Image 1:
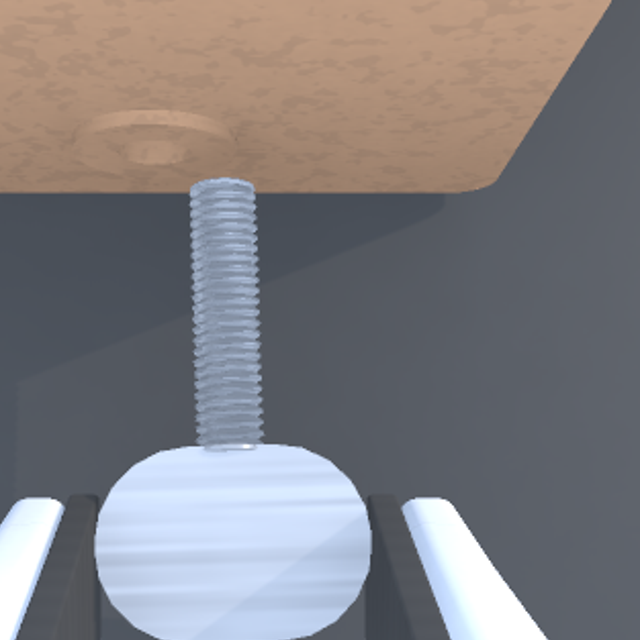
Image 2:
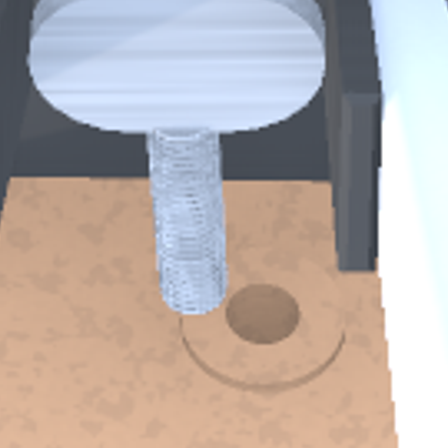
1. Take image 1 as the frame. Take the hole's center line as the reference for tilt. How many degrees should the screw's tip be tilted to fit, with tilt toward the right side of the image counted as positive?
1.7°

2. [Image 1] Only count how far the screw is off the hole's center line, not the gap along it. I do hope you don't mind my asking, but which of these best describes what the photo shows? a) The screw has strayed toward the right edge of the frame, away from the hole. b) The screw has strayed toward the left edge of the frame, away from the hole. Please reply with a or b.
a
